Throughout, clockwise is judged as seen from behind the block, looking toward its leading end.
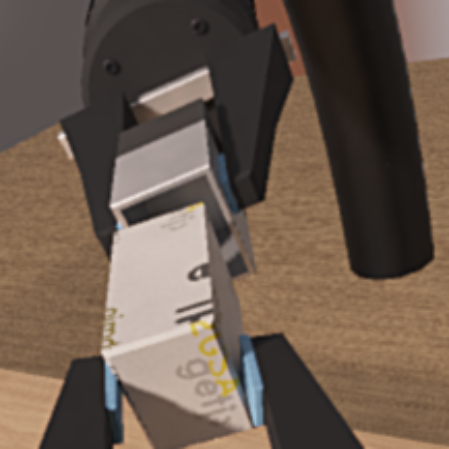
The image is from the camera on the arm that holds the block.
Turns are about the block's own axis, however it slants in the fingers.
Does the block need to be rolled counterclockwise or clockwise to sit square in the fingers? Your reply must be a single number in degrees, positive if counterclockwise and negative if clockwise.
-14
